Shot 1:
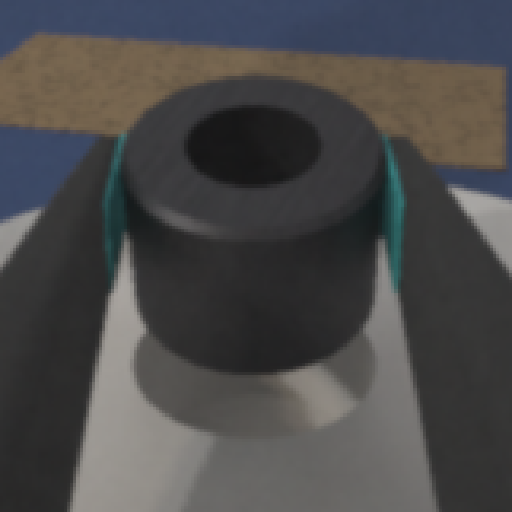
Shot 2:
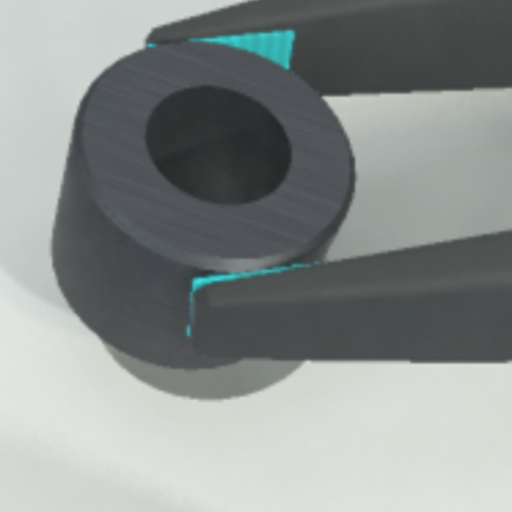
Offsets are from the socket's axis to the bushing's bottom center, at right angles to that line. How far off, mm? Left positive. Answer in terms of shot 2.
4 mm
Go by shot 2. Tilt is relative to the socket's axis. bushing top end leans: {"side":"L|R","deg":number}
{"side":"R","deg":13}
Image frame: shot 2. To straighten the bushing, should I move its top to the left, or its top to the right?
Top to the left
